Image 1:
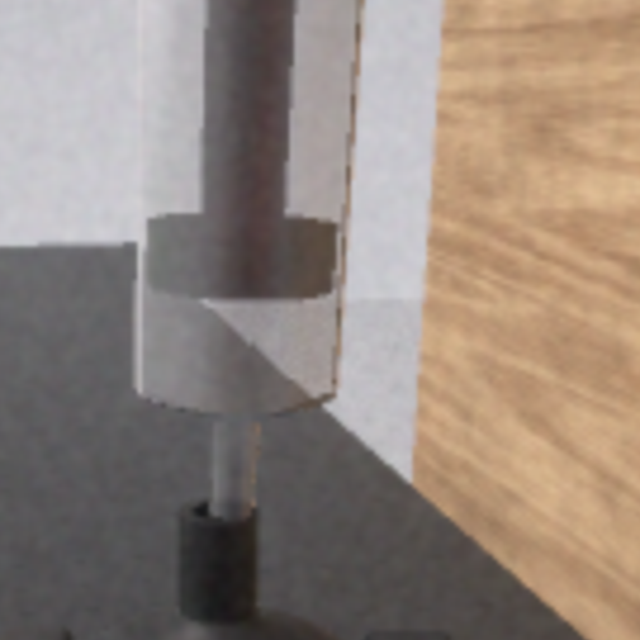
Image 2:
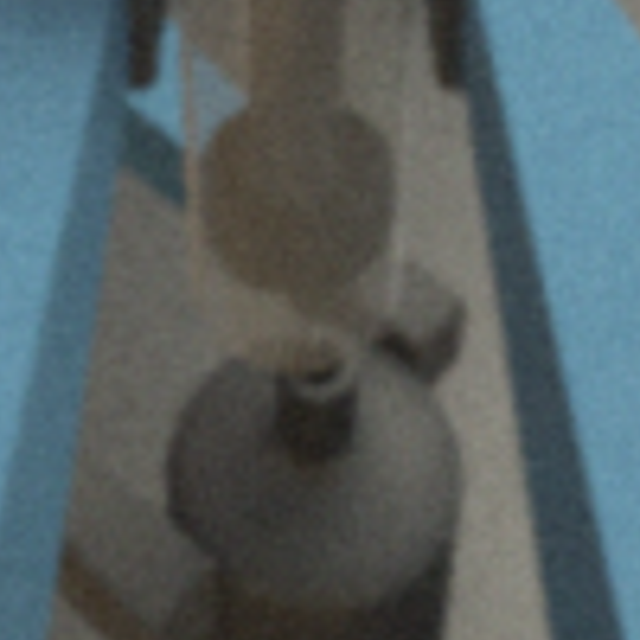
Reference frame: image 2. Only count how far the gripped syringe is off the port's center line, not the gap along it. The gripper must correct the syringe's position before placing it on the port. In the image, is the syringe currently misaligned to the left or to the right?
To the left
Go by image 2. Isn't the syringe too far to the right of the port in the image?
No
